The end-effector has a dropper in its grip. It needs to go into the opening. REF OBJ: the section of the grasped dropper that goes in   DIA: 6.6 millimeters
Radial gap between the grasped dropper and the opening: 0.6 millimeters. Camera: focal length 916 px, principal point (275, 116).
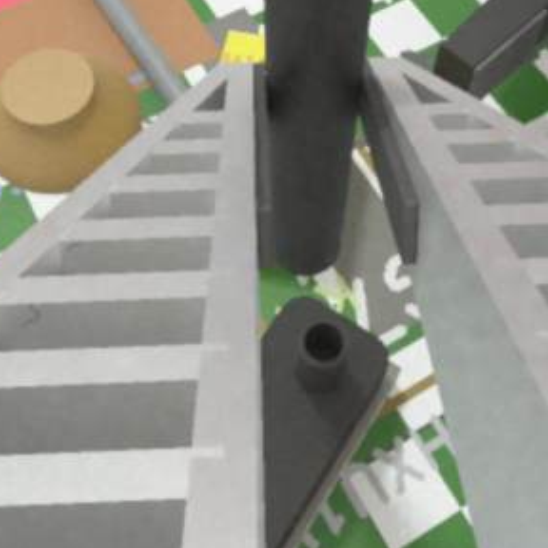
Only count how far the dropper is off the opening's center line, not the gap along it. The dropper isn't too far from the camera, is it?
Yes, it is.

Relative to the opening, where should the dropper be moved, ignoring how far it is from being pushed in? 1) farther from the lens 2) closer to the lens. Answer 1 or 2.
2

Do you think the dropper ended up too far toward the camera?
No

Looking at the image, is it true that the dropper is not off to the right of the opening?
Yes

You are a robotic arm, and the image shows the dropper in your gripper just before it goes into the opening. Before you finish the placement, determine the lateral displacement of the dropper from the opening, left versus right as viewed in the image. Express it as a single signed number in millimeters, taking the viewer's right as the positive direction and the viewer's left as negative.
-4.9 mm

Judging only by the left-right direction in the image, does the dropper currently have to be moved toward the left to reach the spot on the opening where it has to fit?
No
